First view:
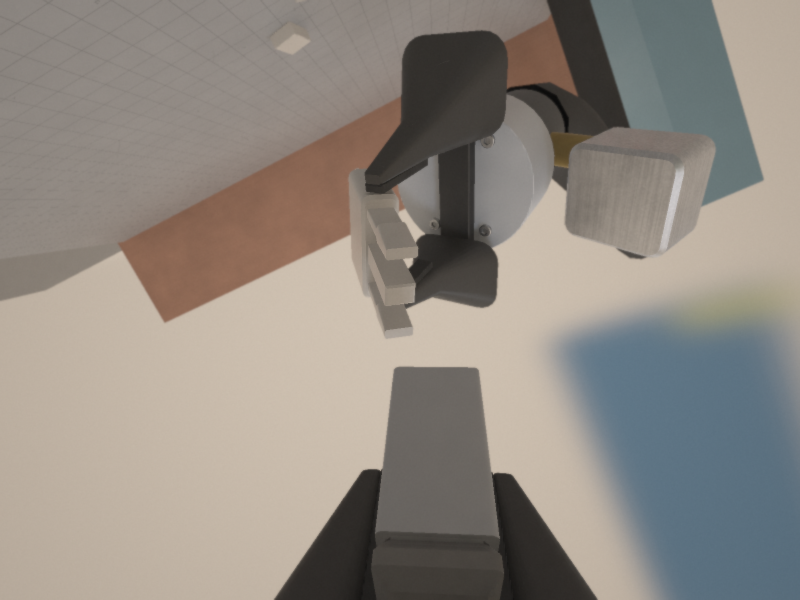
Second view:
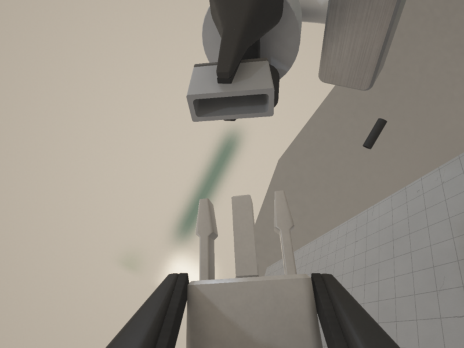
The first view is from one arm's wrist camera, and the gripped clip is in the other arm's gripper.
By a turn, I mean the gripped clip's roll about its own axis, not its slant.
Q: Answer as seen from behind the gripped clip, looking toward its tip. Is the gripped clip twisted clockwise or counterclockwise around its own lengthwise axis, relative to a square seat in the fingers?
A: counterclockwise
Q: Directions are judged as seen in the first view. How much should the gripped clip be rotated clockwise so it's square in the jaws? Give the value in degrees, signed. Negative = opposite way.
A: -6
